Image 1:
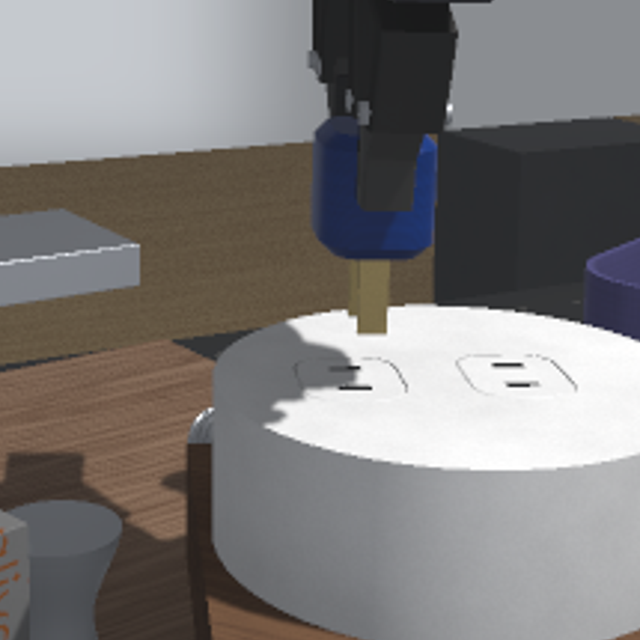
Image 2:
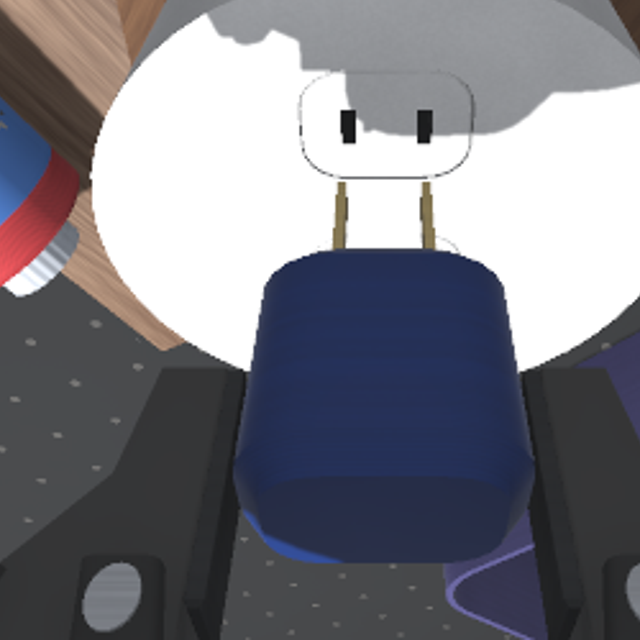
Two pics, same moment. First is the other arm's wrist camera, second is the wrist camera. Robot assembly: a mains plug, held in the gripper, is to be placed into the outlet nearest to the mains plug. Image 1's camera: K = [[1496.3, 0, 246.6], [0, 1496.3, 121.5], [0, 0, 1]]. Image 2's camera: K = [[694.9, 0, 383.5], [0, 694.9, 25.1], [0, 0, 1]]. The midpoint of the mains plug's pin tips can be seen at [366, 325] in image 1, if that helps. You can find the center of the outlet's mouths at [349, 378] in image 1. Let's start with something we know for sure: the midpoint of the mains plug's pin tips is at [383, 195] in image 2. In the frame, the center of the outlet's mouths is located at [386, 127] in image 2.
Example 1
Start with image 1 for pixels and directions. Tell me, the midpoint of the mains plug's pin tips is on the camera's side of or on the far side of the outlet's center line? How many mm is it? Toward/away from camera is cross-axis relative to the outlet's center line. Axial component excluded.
0 mm
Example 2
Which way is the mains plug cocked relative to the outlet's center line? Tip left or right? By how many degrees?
1° left
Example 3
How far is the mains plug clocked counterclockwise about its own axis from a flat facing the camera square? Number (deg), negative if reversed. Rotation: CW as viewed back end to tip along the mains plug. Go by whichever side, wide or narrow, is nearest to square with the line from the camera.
10
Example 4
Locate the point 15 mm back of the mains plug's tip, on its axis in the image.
[369, 259]
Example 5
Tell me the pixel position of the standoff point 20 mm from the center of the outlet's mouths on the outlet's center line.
[351, 290]
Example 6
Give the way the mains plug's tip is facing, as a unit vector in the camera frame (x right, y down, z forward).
[-0.03, 0.98, 0.17]
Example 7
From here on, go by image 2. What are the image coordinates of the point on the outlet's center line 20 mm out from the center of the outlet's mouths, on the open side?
[388, 218]
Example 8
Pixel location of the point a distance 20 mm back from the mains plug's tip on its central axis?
[383, 309]
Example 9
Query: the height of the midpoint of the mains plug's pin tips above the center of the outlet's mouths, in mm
12
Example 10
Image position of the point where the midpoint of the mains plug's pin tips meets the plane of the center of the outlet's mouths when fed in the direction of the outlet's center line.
[383, 142]
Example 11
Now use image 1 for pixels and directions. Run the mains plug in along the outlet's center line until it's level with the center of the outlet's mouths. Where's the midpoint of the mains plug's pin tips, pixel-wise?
[365, 378]
